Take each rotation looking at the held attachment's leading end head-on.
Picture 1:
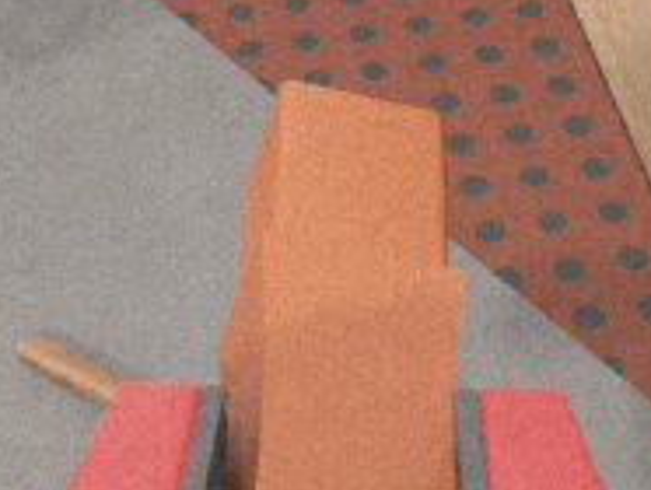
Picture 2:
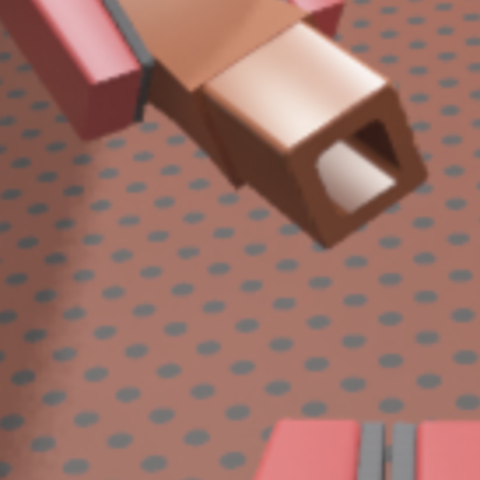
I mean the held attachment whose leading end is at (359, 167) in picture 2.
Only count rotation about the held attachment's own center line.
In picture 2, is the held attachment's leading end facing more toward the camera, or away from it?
toward

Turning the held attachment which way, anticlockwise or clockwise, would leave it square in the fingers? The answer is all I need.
clockwise
